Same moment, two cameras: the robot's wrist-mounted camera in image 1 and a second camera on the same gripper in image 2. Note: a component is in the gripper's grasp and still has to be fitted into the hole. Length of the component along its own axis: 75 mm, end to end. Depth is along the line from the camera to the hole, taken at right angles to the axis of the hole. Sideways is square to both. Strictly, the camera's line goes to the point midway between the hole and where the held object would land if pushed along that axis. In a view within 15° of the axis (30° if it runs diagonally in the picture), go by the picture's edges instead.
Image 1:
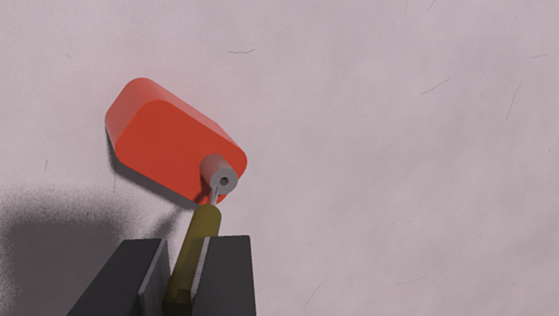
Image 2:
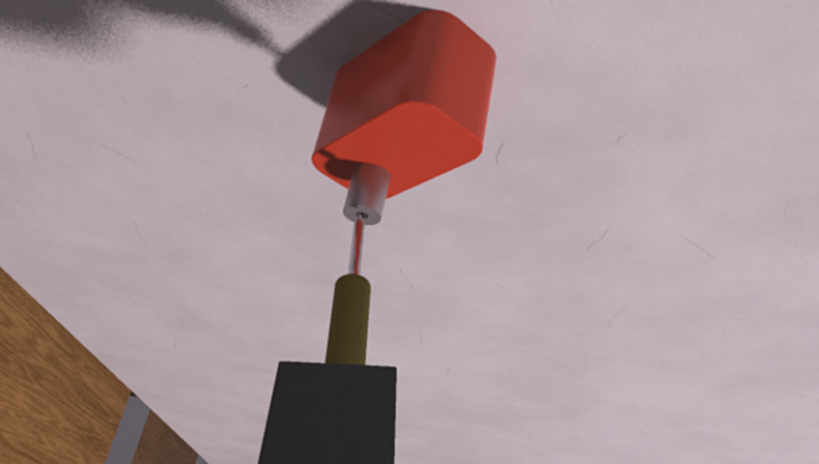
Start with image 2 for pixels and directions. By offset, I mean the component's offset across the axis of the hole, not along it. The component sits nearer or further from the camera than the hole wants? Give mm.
Nearer, 3.6 mm.
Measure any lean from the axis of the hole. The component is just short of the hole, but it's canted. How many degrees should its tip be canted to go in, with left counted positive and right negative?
-5°
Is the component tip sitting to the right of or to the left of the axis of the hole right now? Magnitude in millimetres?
Left, 0.5 mm
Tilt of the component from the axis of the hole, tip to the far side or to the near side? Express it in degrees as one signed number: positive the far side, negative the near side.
23
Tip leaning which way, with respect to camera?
Away from the camera.
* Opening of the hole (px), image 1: (224, 181)
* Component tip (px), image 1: (216, 185)
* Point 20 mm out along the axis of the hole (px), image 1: (244, 208)
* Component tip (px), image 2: (360, 215)
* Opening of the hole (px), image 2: (361, 215)
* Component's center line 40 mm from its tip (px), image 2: (348, 328)
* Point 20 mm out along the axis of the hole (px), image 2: (345, 283)
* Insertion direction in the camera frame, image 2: [0.17, -0.86, 0.48]
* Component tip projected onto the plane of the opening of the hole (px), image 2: (361, 208)
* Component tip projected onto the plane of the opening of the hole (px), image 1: (214, 183)
